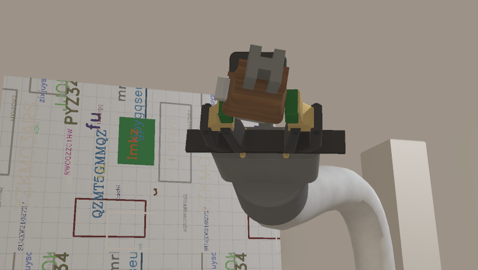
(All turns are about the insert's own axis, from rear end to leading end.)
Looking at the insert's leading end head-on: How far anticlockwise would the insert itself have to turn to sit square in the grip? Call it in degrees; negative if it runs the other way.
+7
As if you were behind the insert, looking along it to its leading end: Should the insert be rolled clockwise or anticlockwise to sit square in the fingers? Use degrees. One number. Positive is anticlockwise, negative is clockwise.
-7
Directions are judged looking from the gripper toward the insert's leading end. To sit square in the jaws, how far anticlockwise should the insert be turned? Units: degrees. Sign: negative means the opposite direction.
-7
